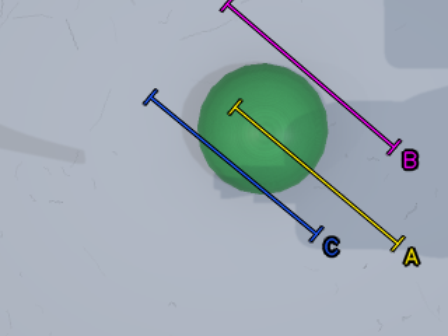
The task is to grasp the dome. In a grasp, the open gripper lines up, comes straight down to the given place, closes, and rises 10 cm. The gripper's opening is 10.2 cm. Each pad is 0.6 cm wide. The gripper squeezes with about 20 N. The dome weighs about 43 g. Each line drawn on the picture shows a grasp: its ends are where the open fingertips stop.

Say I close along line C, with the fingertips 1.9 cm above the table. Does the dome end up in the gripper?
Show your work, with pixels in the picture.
Open fingertips: [150, 97] and [316, 234]
Way in: clear.
The fingers overlap it by 0.8 cm from their tips.
They meet a corner or a slope.
That's too steep for friction to hold.
Answer: No.
